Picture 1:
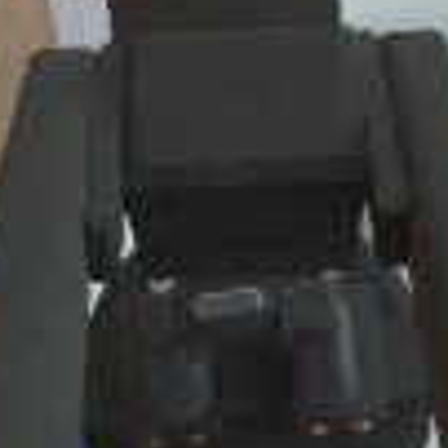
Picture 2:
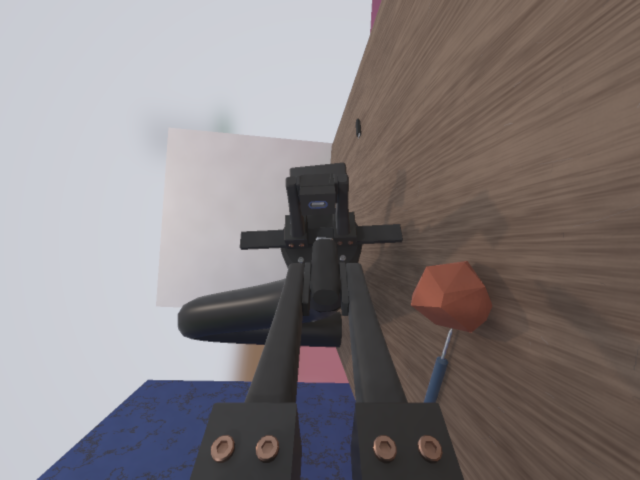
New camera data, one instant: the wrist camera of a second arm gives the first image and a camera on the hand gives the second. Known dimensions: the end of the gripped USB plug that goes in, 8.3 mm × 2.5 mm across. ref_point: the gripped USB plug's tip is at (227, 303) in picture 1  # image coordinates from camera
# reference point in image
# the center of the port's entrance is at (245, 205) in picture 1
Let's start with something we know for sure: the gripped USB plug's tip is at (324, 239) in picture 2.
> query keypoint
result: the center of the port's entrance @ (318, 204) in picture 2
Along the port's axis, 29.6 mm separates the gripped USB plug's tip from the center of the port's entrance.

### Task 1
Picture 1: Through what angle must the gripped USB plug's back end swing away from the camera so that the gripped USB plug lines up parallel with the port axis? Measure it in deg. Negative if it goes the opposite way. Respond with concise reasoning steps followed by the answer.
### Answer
Tip at (227, 303)
30 mm back along its center line: (235, 307)
If it were straight, that would be at (234, 368)
The difference has a component of 59.5 px away from the camera
At about 7.43 px/mm, that's 59.5 / 7.43 = 8.0 mm
Its back end leans asin(8.0 / 30) = 15° that way, so its tip points towards the camera
So: -15

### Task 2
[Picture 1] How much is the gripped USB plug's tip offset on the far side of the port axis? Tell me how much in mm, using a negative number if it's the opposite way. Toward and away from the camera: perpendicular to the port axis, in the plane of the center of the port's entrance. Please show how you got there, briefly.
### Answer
Tip at (227, 303), port at (245, 205)
Gap along the axis ≈ 29.6 mm
Pushed straight in, it lands at (217, 210)
Its miss has a component of 2.6 px towards the camera
Scale that way ≈ 10.02 px/mm
Offset = 2.6 / 10.02 = 0.3 mm
So: -0.3

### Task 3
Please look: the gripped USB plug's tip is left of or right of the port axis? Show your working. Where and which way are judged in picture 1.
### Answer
Tip at (227, 303), port at (245, 205)
Gap along the axis ≈ 29.6 mm
Pushed straight in, it lands at (217, 210)
Its miss has a component of 28.1 px left
Scale that way ≈ 10.42 px/mm
Offset = 28.1 / 10.42 = 2.7 mm
So: left
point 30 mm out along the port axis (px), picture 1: (250, 299)
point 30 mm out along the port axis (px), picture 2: (319, 240)
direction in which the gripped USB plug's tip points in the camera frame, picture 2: [0.00, -0.44, 0.90]
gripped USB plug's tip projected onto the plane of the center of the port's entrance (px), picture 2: (322, 205)
